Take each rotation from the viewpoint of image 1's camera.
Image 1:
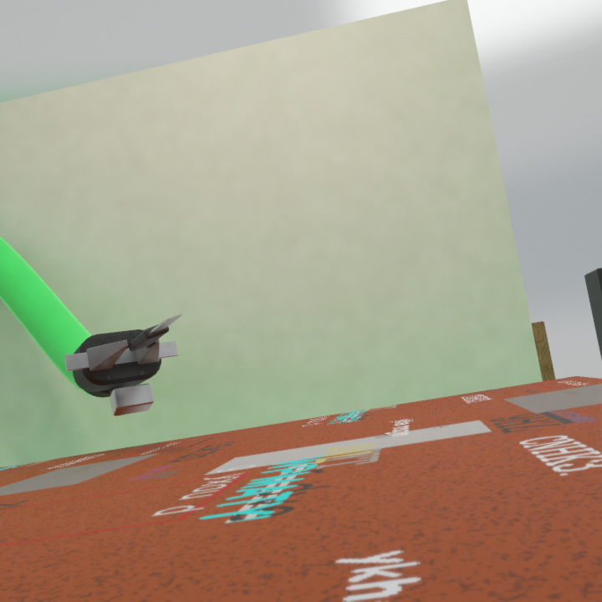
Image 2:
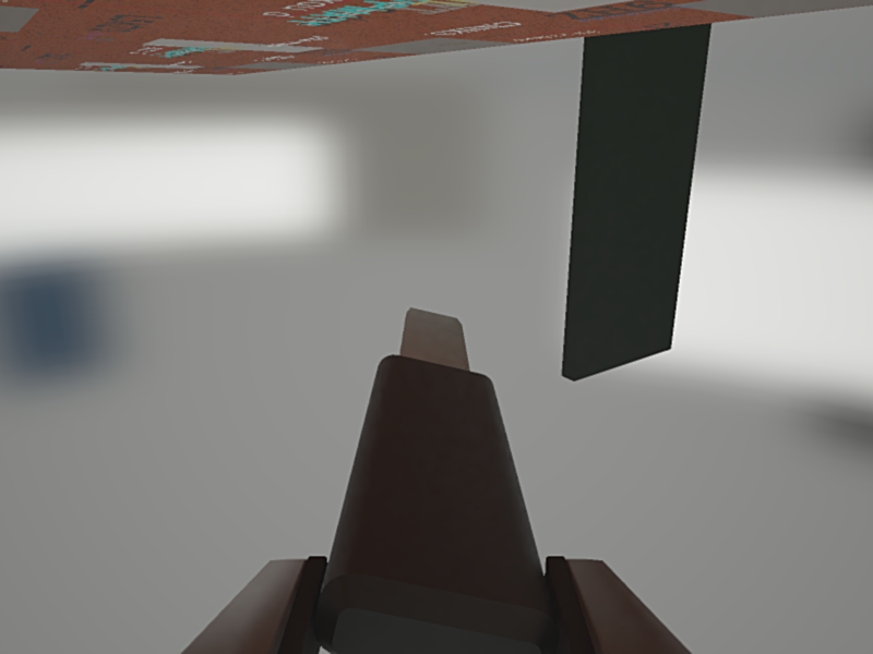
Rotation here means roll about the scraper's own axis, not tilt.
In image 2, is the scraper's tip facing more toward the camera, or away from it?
away
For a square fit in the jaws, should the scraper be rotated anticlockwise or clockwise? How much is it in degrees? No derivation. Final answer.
13° clockwise
